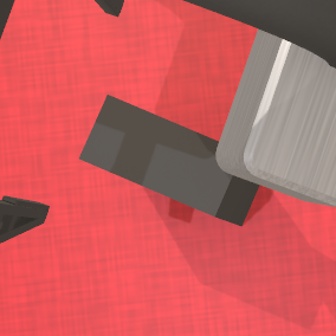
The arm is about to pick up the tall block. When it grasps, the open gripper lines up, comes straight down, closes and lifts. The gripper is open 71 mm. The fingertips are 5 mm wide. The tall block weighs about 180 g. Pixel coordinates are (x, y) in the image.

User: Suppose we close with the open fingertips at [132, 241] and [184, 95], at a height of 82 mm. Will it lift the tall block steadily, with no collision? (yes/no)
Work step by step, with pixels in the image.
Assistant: Way in: clear.
The fingers overlap it by 25 mm from their tips.
Width at the pads: 31 mm
Once gripped, the pads press on it head-on.
Weight: about 180 g
Center of mass: [184, 169], 5 mm horizontally from the middle of where it's gripped
The pads can hold that.
Answer: yes
